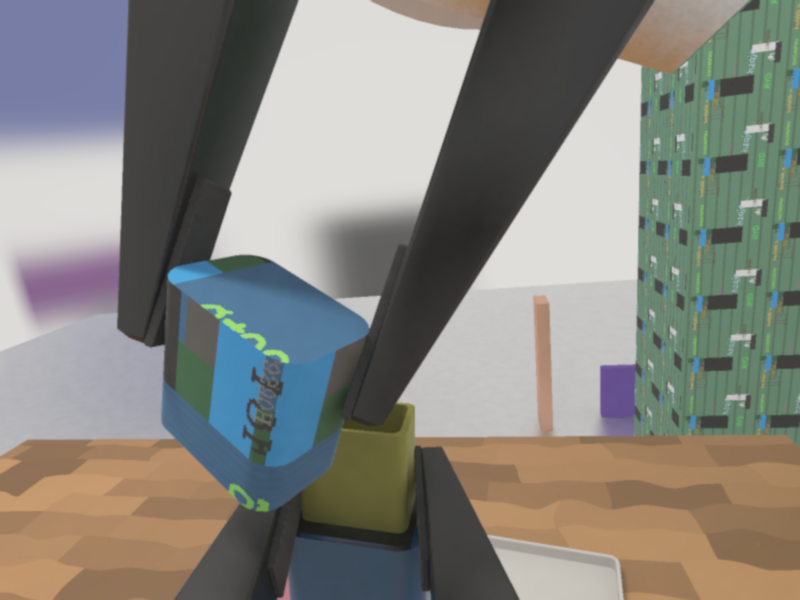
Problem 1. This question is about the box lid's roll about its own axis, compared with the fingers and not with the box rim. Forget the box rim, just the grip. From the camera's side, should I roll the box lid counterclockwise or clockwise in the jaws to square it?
counterclockwise
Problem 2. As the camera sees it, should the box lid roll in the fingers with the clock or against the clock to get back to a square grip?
against the clock
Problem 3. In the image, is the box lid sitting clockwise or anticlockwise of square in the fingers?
clockwise
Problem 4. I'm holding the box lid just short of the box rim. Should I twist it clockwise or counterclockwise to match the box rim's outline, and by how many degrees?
Counterclockwise, 23 degrees.
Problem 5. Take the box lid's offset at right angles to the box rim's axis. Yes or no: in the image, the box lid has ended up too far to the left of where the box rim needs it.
Yes
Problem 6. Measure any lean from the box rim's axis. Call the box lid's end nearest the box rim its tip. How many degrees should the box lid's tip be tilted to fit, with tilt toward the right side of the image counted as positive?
13°
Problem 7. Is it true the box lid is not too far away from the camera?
Yes
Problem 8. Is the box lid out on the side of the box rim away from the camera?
No
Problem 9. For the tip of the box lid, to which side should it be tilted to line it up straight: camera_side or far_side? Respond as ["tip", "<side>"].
["tip", "camera_side"]
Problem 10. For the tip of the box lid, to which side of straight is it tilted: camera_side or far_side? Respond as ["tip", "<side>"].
["tip", "far_side"]
